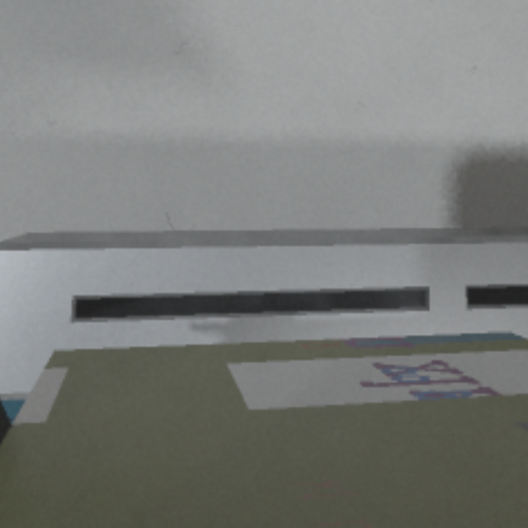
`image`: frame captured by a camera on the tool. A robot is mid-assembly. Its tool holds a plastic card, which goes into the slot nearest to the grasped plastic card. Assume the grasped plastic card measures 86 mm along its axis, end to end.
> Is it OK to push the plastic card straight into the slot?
Yes. It's lined up and straight, so push it straight in.
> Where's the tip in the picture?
(295, 344)
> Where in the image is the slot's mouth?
(259, 303)
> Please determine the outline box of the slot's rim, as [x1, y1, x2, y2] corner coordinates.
[74, 289, 427, 319]
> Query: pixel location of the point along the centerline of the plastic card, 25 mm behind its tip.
(337, 385)
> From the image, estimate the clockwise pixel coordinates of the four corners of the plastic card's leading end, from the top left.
(67, 349), (498, 332), (498, 339), (67, 358)
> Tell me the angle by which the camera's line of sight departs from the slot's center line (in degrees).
9.3
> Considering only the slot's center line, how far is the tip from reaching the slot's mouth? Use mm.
Unclear from nearly end-on: about 32 to 49 mm. A look from the side would settle it.
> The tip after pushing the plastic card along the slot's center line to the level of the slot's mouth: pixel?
(256, 304)
